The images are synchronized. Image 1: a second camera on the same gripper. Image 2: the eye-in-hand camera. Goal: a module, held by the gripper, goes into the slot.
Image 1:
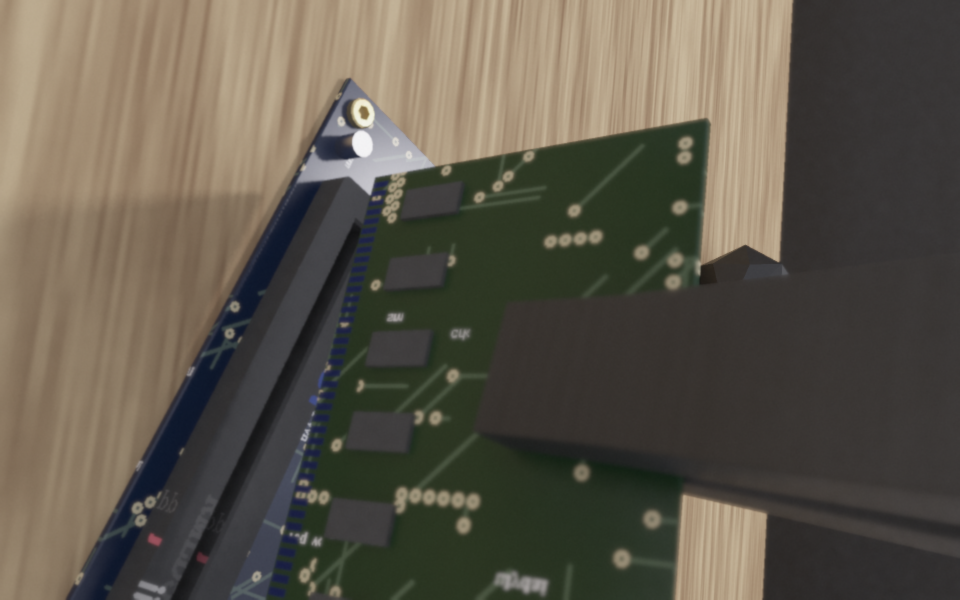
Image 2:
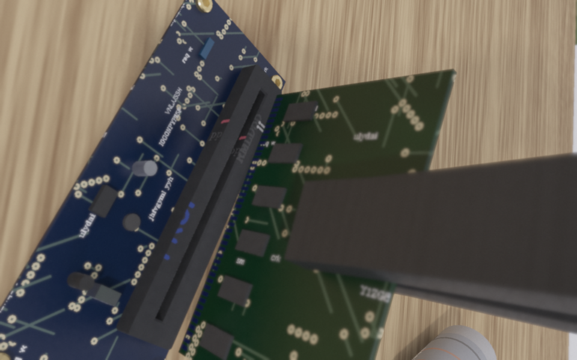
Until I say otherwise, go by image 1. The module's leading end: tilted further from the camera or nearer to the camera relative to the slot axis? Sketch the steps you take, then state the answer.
If it were straight, the module would be seen about 38° from end-on
It's seen about 46° from end-on
Its back end leans 46 - 38 = 8° further from the camera, so its leading end points nearer to the camera
So: nearer
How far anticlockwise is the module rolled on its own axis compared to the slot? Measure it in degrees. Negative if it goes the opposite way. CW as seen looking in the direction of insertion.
8
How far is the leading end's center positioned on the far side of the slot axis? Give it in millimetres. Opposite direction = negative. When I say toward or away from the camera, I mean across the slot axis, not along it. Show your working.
Image 1: leading end at [322, 391], slot at [265, 425]
Image 2: leading end at [232, 215], slot at [217, 193]
Let g be the gap along the axis, d the offset away from image 1's camera, and s the offset downward in image 1
s ≈ -7.3 mm
In image 1 it looks 8.1 mm out along the axis: 0.57 g + 0.82 d + 0.04 s = 8.1
In image 2 it looks 4.8 mm out along the axis: 0.65 g - 0.75 d + 0.14 s = 4.8
Solving: g = 11.5 mm, d = 2.2 mm
So: 2.2
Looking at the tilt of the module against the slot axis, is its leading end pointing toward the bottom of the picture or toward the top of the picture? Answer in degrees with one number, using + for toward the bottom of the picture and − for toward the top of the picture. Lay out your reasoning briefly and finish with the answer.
Leading end at [322, 391]
30 mm back along its center line: [465, 392]
If it were straight, that would be at [447, 405]
The difference has a component of 15.9 px toward the top of the picture
At about 6.66 px/mm, that's 15.9 / 6.66 = 2.4 mm
Its back end leans asin(2.4 / 30) = 5° that way, so its leading end points toward the bottom of the picture
So: 5
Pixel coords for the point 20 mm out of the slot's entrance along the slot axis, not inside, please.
[336, 437]
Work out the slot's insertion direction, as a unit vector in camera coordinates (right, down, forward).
[-0.75, 0.01, 0.66]
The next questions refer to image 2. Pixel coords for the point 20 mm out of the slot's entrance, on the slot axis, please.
[260, 194]
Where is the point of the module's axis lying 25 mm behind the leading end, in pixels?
[283, 224]
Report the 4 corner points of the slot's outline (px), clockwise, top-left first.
[260, 90], [265, 95], [164, 320], [157, 316]
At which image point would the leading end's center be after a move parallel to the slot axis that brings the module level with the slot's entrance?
[208, 213]
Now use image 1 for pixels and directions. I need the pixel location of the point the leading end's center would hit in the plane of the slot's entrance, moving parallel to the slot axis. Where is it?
[283, 386]
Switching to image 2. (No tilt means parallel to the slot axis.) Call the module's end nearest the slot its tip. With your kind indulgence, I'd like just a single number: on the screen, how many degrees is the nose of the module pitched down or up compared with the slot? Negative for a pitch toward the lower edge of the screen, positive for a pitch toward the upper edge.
+3°
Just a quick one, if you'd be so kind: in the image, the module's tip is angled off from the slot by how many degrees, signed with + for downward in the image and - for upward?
-3°
